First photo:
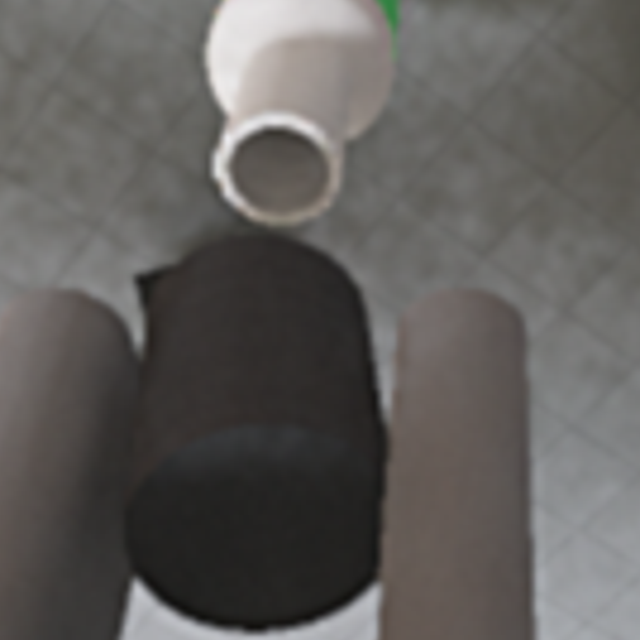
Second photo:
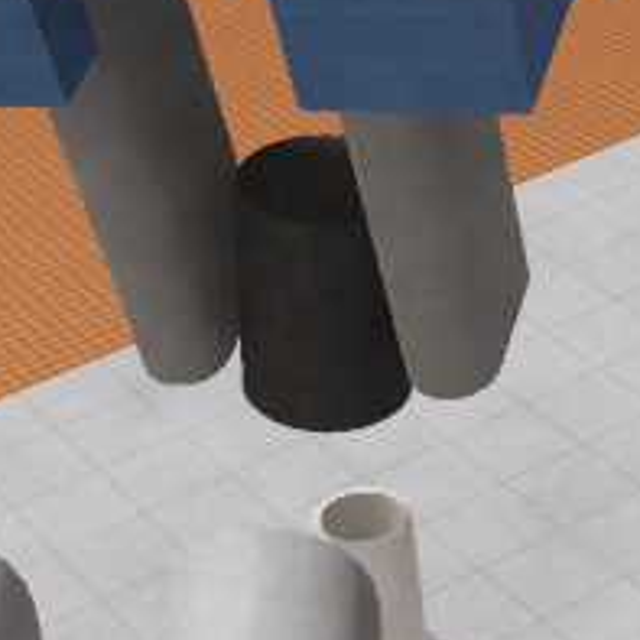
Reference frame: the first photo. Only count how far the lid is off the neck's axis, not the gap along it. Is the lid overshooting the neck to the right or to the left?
right

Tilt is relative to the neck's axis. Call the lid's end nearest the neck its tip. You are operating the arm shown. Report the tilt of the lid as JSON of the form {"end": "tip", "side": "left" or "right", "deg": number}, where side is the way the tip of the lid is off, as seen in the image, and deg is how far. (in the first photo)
{"end": "tip", "side": "left", "deg": 7}

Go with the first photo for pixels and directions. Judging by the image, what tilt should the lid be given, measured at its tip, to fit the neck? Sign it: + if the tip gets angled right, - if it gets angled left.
7°

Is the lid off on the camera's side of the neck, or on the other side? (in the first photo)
the other side

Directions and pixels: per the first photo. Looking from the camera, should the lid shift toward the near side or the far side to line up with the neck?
Near side

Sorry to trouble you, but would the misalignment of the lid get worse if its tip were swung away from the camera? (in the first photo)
Yes

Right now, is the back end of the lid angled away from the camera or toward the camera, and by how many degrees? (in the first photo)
Toward the camera, 2 degrees
